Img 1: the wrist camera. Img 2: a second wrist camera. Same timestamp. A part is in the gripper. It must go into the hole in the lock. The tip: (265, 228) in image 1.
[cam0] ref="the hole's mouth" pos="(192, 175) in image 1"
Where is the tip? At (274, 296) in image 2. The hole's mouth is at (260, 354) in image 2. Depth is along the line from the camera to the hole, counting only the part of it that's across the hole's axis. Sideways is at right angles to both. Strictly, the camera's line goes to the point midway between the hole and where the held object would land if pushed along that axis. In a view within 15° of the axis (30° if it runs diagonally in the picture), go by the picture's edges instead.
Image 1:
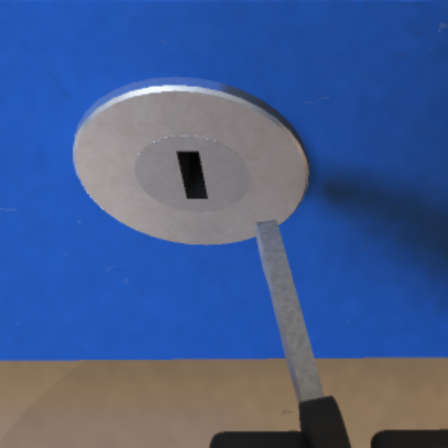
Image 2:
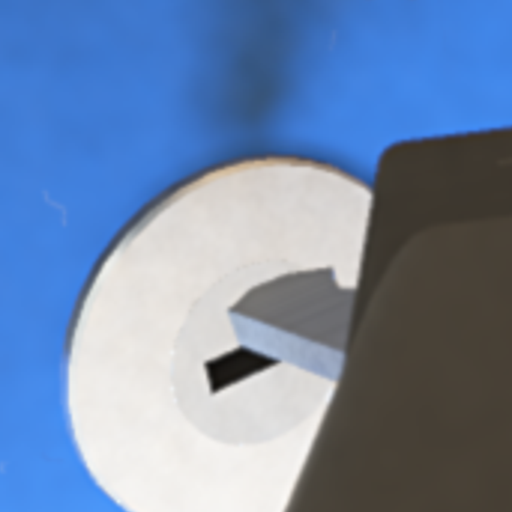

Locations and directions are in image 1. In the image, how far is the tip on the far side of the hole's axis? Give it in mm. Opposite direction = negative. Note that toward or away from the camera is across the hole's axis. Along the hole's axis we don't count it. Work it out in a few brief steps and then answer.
Image 1: tip at (265, 228), hole at (192, 175)
Image 2: tip at (274, 296), hole at (260, 354)
Let g be the gap along the axis, d the offset away from image 1's camera, and s the offset to the right in image 1
s ≈ 9.4 mm
In image 1 it looks 5.3 mm out along the axis: 0.76 g + 0.64 d - 0.03 s = 5.3
In image 2 it looks -3.8 mm across the axis (down is positive): -0.71 d - 0.7 s = -3.8
Solving: g = 10.6 mm, d = -3.9 mm
So: -3.9

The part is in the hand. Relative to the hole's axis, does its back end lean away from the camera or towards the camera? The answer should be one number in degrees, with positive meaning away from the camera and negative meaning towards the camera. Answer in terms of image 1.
-6

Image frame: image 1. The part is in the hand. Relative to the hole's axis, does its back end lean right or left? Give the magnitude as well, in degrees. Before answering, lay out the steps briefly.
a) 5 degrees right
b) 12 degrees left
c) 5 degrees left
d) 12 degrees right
Tip at (265, 228)
30 mm back along its center line: (318, 431)
If it were straight, that would be at (258, 446)
The difference has a component of 57.0 px right
At about 9.04 px/mm, that's 57.0 / 9.04 = 6.3 mm
Its back end leans asin(6.3 / 30) = 12° that way, so its tip points left
So: d

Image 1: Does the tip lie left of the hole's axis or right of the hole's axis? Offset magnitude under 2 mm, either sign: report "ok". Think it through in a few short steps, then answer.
Tip at (265, 228), hole at (192, 175)
Gap along the axis ≈ 10.6 mm
Pushed straight in, it lands at (266, 161)
Its miss has a component of 73.5 px right
Scale that way ≈ 7.82 px/mm
Offset = 73.5 / 7.82 = 9.4 mm
So: Right
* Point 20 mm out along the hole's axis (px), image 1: (184, 304)
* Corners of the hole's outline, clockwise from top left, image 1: (176, 151), (198, 150), (208, 198), (186, 198)
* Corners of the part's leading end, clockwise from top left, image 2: (251, 287), (285, 273), (296, 305), (262, 319)
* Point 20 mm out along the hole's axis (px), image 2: (405, 448)
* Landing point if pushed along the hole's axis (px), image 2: (200, 252)

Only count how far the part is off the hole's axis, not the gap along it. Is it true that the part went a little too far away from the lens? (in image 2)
No

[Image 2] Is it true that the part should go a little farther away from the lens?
Yes
